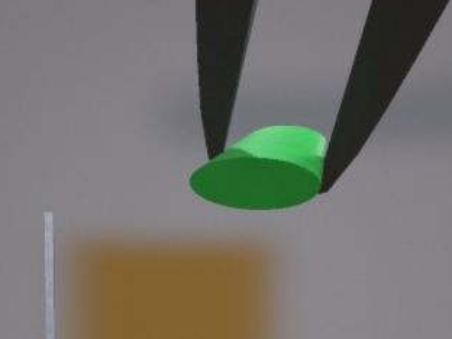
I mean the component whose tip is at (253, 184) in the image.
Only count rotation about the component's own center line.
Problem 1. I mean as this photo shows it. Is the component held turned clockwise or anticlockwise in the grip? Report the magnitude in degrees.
Anticlockwise, 13.4°
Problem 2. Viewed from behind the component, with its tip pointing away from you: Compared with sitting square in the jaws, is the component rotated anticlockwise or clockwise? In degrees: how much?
Clockwise, 13.4°
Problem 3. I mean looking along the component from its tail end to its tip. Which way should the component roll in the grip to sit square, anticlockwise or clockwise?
Anticlockwise
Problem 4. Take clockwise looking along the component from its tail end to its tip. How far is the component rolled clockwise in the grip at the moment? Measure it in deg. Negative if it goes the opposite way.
13.4
